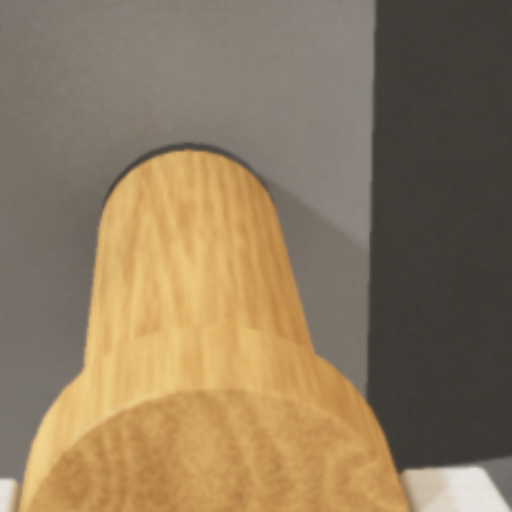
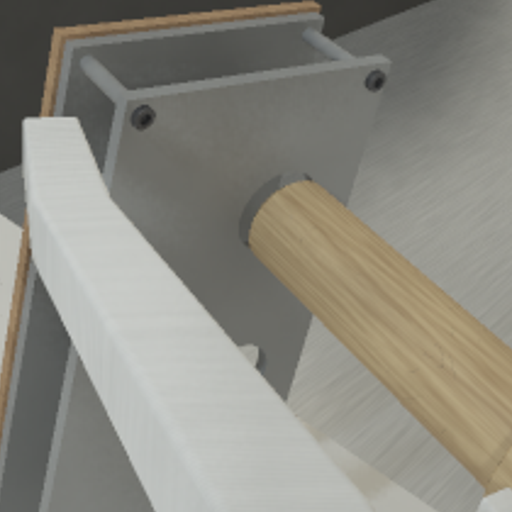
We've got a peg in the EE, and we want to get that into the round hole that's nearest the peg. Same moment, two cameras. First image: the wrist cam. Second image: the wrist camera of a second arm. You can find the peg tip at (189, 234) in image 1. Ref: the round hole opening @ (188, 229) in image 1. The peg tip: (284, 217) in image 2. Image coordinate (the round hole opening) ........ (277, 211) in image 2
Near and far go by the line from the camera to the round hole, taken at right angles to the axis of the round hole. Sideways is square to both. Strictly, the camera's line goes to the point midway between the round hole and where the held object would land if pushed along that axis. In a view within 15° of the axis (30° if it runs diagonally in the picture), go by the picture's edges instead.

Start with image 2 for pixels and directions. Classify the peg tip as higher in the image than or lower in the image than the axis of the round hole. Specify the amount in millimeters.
higher, 0.1 mm

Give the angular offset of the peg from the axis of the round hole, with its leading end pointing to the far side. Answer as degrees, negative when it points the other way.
0
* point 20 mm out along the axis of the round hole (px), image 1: (191, 268)
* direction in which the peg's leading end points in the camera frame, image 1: [-0.03, -0.31, 0.95]
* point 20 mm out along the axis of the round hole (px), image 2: (321, 252)
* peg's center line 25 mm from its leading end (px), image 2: (340, 269)
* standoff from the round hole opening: 3.0 mm
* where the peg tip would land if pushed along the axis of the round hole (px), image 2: (277, 211)
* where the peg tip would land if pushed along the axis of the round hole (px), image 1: (188, 229)
